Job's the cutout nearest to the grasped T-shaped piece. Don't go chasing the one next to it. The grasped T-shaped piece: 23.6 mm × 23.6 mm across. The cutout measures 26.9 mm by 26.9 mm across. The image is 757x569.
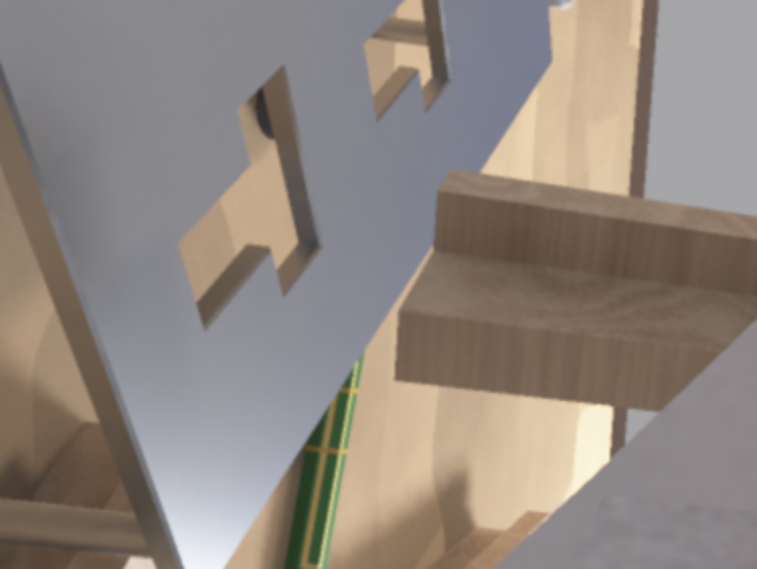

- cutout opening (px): [252, 219]
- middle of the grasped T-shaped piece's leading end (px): [422, 298]
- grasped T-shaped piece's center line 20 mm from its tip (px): [601, 322]
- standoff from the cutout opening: 23.8 mm
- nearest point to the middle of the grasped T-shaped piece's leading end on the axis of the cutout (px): [453, 245]
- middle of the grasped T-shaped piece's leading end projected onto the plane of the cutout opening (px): [209, 272]
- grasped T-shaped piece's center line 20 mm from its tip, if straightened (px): [597, 320]
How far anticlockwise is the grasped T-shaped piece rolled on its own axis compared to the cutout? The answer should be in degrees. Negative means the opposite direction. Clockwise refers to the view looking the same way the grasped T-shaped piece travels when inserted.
-14
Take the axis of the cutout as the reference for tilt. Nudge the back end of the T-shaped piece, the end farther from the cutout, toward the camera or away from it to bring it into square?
Toward the camera
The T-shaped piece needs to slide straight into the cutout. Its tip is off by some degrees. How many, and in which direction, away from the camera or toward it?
10 degrees, toward the camera.
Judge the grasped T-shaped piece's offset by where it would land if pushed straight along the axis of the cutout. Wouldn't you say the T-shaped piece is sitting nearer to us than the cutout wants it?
Yes
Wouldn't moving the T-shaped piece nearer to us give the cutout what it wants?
No
